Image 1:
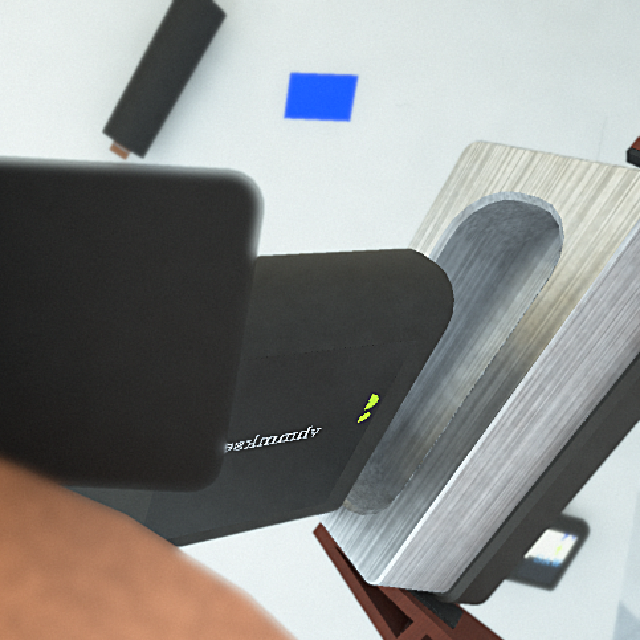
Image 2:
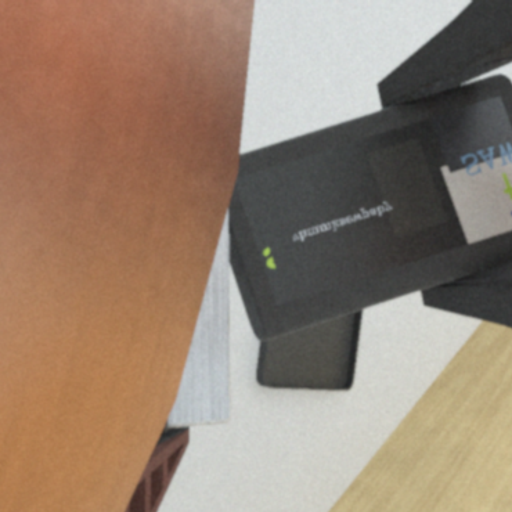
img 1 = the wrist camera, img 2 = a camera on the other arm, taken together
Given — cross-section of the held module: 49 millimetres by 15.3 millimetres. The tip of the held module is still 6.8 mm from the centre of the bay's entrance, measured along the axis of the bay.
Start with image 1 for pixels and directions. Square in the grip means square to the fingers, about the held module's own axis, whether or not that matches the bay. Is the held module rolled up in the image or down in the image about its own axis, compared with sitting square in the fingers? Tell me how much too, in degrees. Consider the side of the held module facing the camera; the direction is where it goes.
Down, 14 degrees
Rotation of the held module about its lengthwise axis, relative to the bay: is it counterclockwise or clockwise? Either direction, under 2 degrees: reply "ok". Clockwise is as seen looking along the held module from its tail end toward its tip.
Clockwise
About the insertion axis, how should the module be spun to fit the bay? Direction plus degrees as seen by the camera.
CCW 10°
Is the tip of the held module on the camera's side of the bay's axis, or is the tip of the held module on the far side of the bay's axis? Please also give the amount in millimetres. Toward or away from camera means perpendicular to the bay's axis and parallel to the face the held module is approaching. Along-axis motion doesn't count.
Far side, 2.8 mm
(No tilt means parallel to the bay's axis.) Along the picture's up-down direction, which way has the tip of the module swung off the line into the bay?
Upward
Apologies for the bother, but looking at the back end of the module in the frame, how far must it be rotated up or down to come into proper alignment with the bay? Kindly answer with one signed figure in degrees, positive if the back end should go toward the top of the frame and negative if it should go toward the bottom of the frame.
+18°
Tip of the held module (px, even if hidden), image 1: x=360, y=394
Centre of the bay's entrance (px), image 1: x=420, y=363
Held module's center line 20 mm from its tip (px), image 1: x=255, y=410
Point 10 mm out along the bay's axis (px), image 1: x=372, y=349
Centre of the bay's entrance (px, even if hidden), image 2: x=208, y=285
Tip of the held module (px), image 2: x=232, y=254
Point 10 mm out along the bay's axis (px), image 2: x=244, y=284
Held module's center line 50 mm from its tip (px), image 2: x=407, y=198
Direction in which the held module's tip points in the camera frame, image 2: [-0.95, 0.31, -0.03]
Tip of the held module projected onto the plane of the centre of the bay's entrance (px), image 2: x=207, y=255
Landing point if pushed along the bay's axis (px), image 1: x=391, y=403
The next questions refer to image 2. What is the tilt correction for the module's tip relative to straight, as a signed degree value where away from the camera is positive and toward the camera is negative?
-8°
